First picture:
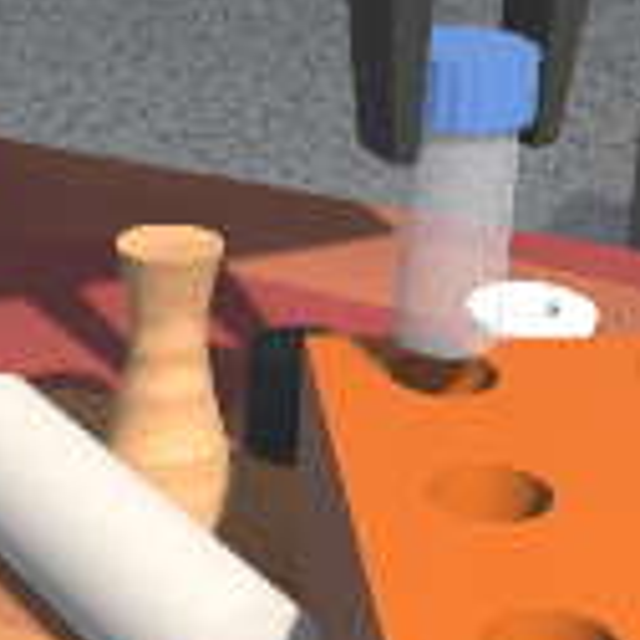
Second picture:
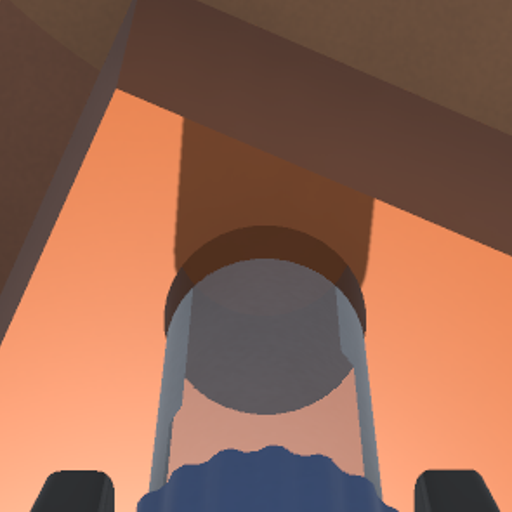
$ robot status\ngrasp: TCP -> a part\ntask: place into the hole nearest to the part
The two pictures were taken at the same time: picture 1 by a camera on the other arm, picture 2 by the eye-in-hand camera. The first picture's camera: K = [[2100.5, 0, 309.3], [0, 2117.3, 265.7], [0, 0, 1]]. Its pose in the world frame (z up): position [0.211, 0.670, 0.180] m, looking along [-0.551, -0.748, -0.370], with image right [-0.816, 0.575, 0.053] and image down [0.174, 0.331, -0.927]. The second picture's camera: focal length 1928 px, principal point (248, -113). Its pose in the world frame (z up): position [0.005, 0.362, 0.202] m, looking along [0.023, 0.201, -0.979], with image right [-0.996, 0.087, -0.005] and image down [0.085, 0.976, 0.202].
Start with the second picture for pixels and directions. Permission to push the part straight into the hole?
Yes. It's lined up and straight, so push it straight in.

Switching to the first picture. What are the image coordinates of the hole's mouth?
(442, 372)

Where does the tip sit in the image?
(445, 340)

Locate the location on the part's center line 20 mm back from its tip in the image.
(454, 223)

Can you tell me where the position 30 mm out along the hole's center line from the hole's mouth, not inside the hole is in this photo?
(457, 195)

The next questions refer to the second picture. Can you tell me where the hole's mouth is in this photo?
(265, 321)

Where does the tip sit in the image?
(265, 347)

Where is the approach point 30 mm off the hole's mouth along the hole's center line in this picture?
(266, 490)

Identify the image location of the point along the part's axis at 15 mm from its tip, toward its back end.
(265, 429)

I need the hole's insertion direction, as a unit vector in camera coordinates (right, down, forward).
[0.01, -0.20, 0.98]

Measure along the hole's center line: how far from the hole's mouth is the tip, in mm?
5.5 mm

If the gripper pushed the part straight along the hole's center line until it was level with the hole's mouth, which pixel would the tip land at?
(265, 321)

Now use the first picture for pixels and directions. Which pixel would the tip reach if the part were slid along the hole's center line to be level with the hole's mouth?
(442, 372)
